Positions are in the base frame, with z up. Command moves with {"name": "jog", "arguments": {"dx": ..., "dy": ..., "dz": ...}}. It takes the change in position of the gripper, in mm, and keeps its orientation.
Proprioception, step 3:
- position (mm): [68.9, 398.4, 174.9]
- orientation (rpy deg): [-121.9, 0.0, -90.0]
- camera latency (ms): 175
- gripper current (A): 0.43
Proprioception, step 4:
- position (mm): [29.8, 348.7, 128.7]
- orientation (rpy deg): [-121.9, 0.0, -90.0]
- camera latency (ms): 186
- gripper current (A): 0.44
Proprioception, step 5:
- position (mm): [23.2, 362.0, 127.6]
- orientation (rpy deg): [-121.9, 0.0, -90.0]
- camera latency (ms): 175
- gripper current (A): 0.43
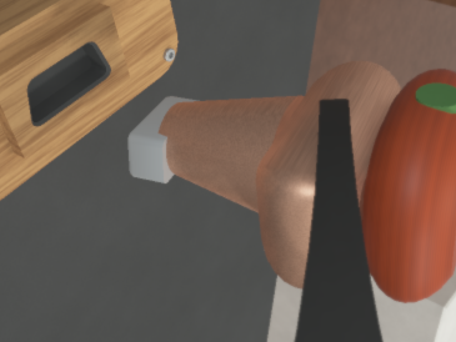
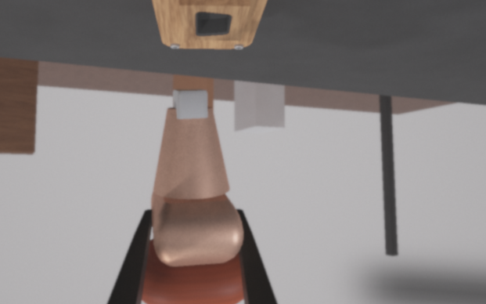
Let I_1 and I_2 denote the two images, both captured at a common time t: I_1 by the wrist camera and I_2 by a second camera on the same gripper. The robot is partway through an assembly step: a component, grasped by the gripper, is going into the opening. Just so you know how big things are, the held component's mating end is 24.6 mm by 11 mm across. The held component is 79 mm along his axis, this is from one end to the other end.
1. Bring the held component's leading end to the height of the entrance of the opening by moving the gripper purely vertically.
{"name": "jog", "arguments": {"dx": 0.0, "dy": 0.0, "dz": -24.3}}

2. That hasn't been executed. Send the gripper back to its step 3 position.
{"name": "jog", "arguments": {"dx": 45.7, "dy": 36.4, "dz": 47.3}}
